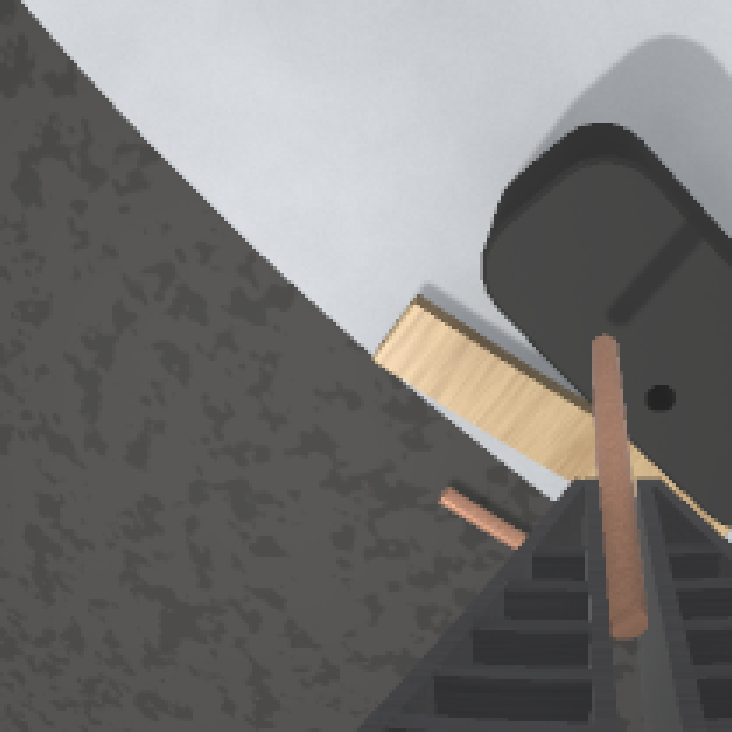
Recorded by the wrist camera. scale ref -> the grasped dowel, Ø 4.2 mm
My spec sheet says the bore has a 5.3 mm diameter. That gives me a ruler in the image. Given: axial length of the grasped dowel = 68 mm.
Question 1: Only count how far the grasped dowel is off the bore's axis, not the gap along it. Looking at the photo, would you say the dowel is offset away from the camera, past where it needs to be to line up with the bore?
No
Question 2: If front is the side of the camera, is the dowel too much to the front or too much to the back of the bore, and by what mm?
Too much to the front, 13.9 mm.
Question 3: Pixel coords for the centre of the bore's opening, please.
[660, 398]
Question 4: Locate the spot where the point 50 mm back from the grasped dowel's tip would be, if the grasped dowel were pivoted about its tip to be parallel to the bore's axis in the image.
[617, 520]
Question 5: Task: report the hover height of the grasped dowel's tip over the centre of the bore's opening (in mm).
6.4 mm
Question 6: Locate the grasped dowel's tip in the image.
[604, 347]
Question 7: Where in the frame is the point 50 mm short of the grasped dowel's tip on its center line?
[617, 520]
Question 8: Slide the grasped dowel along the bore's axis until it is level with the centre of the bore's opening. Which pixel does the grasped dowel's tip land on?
[603, 332]
